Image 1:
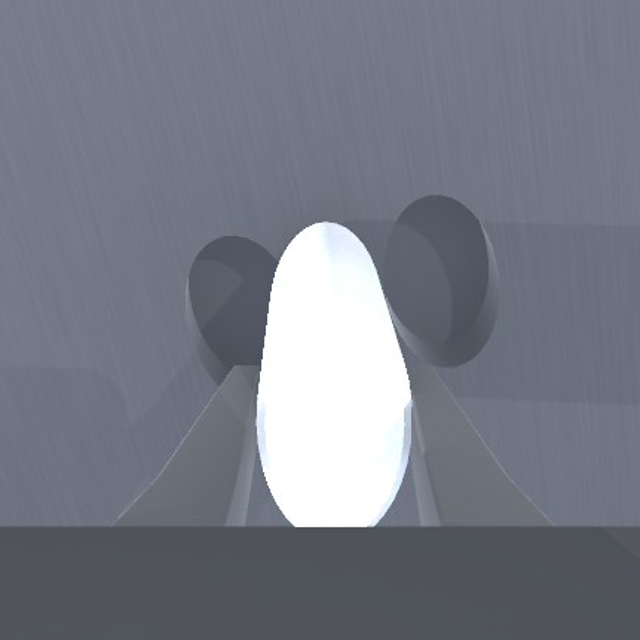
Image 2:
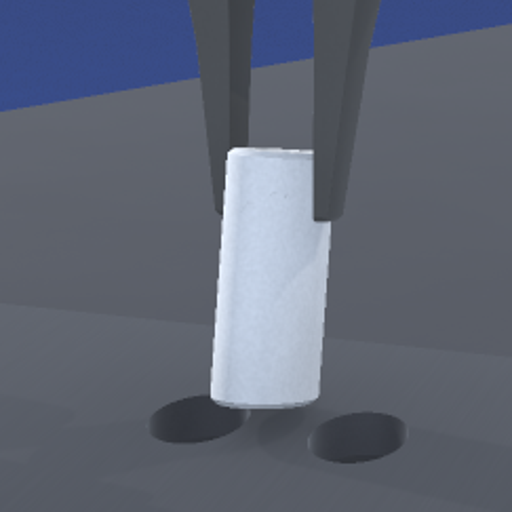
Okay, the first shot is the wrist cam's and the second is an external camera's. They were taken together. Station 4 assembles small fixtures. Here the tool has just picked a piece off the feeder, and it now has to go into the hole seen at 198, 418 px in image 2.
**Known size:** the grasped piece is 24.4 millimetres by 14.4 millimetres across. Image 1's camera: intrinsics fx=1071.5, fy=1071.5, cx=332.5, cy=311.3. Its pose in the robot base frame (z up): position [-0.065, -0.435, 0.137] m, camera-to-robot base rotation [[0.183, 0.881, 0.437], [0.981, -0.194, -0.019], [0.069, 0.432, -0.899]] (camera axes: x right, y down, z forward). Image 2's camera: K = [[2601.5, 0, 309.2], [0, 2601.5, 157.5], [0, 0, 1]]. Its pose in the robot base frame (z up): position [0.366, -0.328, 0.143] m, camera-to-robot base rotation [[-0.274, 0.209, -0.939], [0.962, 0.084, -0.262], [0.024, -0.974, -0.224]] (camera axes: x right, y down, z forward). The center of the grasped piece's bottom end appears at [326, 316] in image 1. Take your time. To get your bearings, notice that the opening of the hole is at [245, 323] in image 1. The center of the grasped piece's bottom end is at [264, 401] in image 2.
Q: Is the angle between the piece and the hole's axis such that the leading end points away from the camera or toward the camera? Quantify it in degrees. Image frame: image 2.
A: Toward, 11°
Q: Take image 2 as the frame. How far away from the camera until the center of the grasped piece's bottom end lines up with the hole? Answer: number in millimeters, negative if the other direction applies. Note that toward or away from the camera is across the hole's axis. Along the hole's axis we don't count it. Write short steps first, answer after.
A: Image 2: leading end at [264, 401], hole at [198, 418]
Image 1: leading end at [326, 316], hole at [245, 323]
Let g be the gap along the axis, d the offset away from image 2's camera, and s the offset to the right in image 2
s ≈ 10.3 mm
In image 2 it looks 2.8 mm out along the axis: 0.95 g + 0.32 d = 2.8
In image 1 it looks -1.0 mm out along the axis: 0.44 g - 0.77 d - 0.45 s = -1.0
Solving: g = 3.8 mm, d = -2.5 mm
Answer: 2.5
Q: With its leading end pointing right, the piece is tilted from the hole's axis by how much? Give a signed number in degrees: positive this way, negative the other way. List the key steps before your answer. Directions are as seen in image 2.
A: Leading end at [264, 401]
30 mm back along its center line: [278, 209]
If it were straight, that would be at [268, 214]
The difference has a component of 10.3 px right
At about 6.47 px/mm, that's 10.3 / 6.47 = 1.6 mm
Its tail end leans asin(1.6 / 30) = 3° that way, so its leading end points left
Answer: -3
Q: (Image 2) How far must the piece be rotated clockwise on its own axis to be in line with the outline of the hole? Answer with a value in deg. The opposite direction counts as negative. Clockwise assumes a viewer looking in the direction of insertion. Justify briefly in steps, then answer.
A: Across its leading end, its midline runs from [229, 396] to [300, 406]
Matched to the hole, that would run from [226, 397] to [303, 405]
So it's rolled about 11° clockwise
Answer: -11
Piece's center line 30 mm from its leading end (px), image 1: [332, 393]
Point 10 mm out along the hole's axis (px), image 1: [245, 359]
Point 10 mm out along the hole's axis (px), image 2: [199, 357]
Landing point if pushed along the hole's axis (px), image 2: [264, 424]
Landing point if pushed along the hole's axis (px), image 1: [324, 303]
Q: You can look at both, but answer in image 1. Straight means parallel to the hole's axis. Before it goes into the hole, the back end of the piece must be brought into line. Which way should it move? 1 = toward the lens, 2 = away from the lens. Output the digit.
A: 2
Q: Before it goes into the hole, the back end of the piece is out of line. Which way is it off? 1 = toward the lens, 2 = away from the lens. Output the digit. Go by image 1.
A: 1
